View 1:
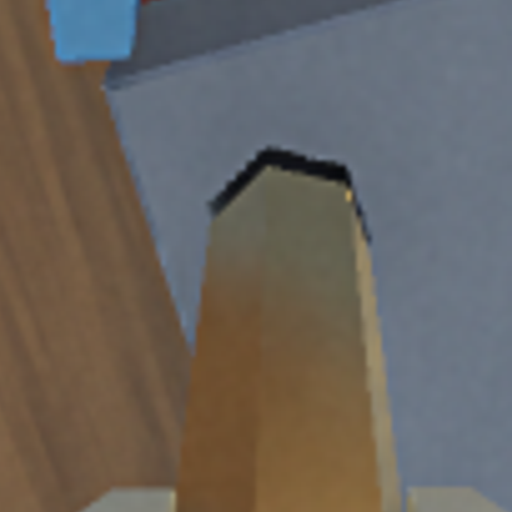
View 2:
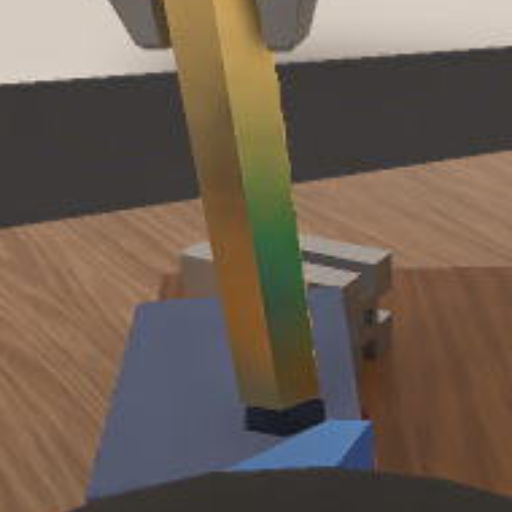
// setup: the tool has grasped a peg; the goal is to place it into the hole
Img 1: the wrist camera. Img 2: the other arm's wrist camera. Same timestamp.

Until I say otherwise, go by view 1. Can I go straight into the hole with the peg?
Yes. It's lined up and straight, so slide it straight in.
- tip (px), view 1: (290, 241)
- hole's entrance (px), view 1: (288, 223)
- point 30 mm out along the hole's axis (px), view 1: (289, 341)
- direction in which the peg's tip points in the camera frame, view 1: [0.01, -0.17, 0.99]
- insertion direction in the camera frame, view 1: [0.01, -0.17, 0.99]
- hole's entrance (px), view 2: (285, 413)
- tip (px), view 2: (280, 388)
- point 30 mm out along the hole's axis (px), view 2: (260, 262)
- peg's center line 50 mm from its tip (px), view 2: (234, 108)
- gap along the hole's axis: 5 mm
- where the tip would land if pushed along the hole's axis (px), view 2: (284, 413)
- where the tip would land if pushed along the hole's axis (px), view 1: (290, 223)
